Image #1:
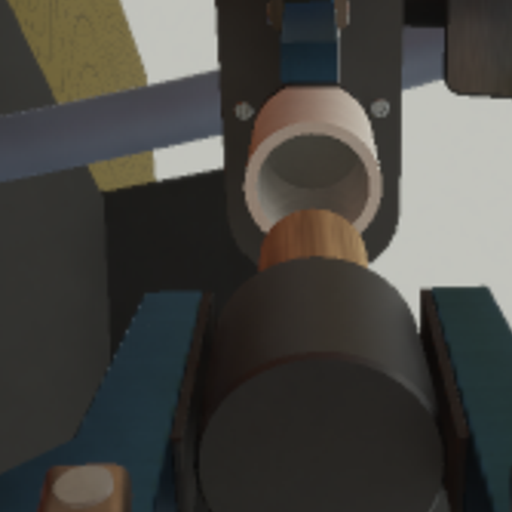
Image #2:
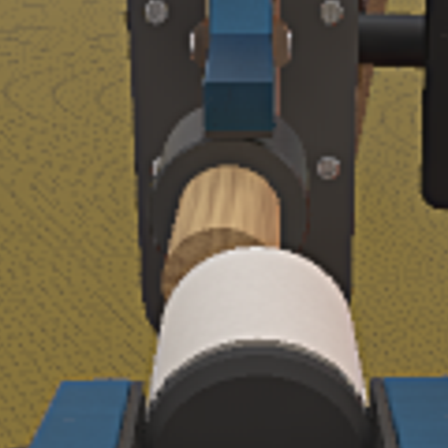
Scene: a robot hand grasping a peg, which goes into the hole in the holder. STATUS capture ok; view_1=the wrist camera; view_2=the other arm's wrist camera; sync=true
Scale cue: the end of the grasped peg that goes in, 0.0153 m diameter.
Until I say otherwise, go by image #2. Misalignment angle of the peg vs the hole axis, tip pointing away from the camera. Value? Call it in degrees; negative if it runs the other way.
1
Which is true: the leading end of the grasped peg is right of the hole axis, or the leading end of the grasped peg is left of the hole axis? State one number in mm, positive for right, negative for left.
-4.5
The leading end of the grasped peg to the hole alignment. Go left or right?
Right
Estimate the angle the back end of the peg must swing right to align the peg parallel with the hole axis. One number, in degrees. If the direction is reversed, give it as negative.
-1
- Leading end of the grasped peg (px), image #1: (312, 258)
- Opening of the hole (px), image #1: (313, 187)
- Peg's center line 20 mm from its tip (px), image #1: (315, 324)
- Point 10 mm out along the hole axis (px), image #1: (313, 211)
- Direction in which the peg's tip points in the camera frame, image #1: [-0.01, -0.33, 0.94]
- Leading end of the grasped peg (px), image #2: (221, 283)
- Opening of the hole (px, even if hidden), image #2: (257, 336)
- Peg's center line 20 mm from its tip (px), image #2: (227, 230)
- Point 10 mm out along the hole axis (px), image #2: (256, 302)
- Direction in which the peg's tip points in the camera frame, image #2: [0.01, 0.39, -0.92]
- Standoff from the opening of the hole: 16.9 mm
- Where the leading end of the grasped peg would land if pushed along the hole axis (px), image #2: (218, 338)
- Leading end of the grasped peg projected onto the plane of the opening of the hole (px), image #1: (312, 214)
